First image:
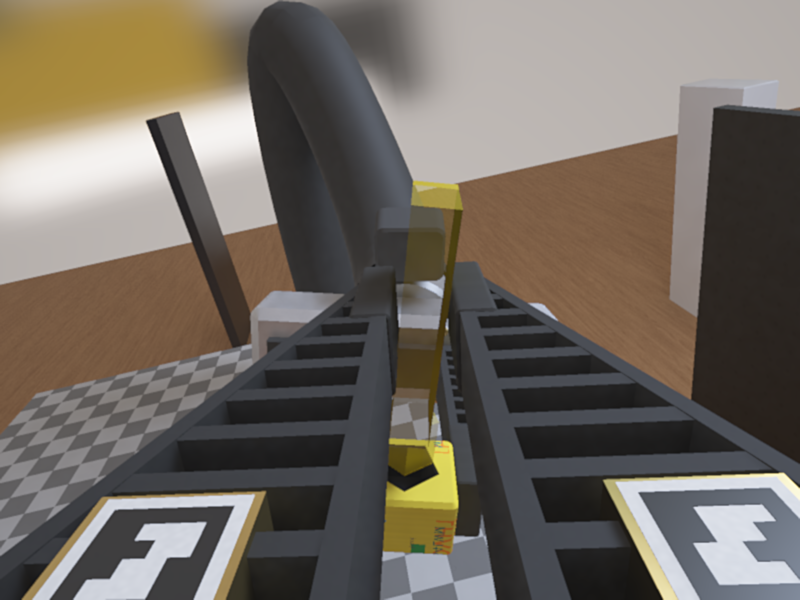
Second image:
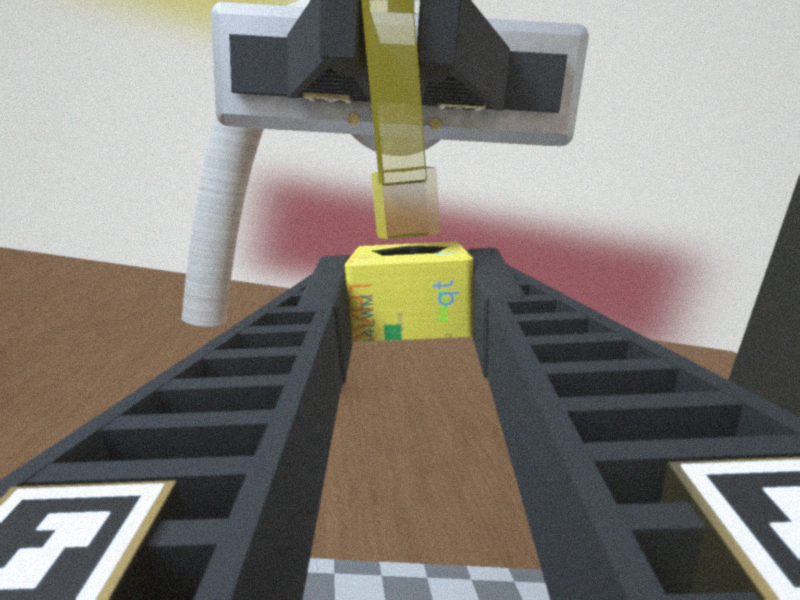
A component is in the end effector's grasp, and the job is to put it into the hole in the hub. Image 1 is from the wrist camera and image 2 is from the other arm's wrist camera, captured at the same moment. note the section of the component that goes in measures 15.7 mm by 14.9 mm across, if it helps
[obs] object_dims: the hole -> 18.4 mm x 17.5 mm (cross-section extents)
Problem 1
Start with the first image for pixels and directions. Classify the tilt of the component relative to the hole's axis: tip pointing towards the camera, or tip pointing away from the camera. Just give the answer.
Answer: away

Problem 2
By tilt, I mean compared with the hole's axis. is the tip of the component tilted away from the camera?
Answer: yes

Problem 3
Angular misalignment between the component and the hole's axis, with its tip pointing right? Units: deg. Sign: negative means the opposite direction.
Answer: -2.3

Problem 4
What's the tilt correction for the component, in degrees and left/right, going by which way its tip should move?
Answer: 2.3° right
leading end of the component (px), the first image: (405, 455)
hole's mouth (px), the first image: (404, 464)
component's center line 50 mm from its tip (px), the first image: (423, 301)
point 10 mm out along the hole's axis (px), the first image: (406, 437)
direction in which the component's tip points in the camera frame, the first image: [-0.08, 0.88, 0.47]
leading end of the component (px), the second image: (408, 235)
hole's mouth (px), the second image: (409, 250)
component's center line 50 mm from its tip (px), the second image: (389, 9)
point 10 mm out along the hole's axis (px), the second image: (407, 208)
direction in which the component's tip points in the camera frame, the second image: [0.09, 0.98, 0.20]
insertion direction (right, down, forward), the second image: [0.05, 0.97, 0.23]
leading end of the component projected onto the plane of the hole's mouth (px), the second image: (409, 250)
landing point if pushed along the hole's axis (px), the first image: (404, 464)

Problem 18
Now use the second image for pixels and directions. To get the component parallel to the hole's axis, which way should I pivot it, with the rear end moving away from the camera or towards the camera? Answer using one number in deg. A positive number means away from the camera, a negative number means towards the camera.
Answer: -1.8

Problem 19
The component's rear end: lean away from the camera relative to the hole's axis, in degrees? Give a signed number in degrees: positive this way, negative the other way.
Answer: 1.8
